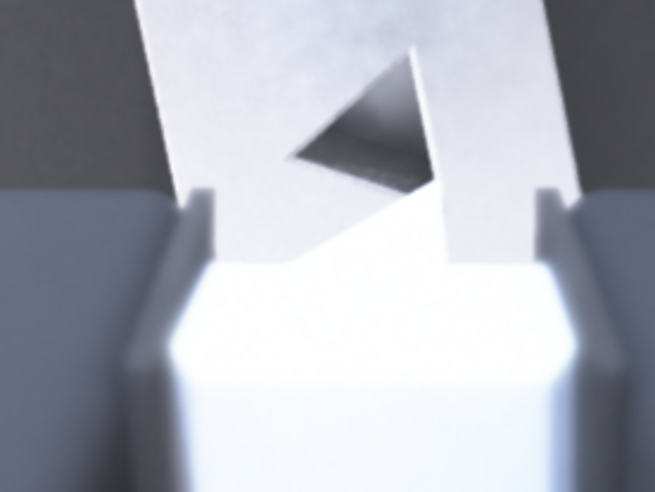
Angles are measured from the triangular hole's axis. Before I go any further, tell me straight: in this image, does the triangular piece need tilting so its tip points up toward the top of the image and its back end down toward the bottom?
Yes
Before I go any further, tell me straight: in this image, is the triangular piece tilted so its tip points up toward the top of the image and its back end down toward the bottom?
No
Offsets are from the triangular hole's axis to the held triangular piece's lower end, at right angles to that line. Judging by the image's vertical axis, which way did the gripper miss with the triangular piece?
Down
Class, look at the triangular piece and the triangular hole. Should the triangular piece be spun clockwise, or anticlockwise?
anticlockwise
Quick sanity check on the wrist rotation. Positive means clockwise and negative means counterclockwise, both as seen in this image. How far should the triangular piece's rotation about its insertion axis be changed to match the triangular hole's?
-12°
